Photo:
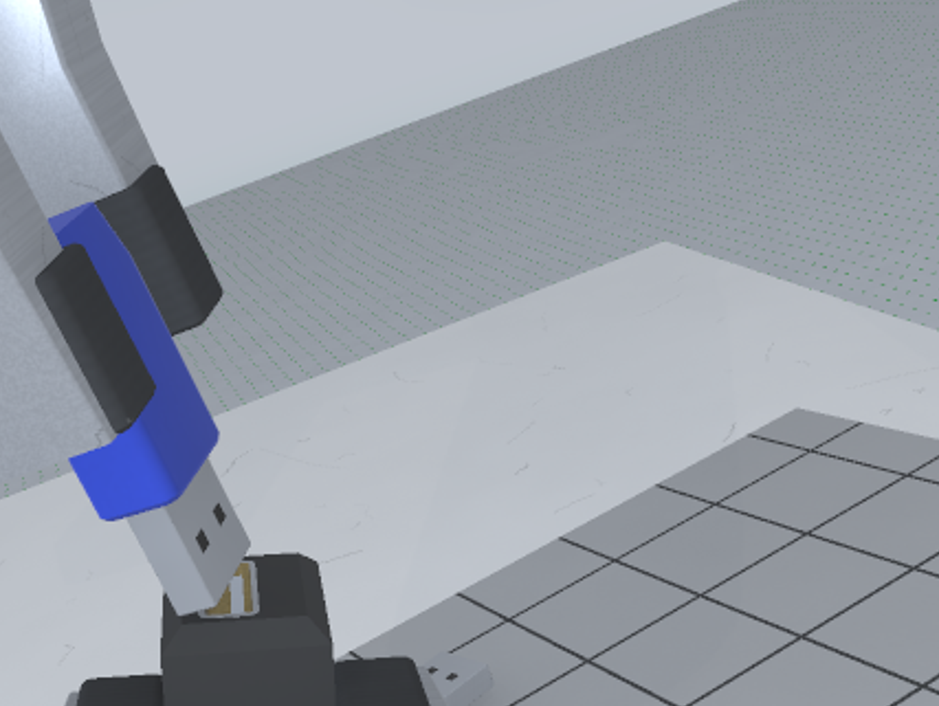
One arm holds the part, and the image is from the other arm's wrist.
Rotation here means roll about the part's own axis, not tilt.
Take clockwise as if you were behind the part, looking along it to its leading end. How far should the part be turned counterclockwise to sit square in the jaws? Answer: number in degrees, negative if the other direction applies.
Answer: +4
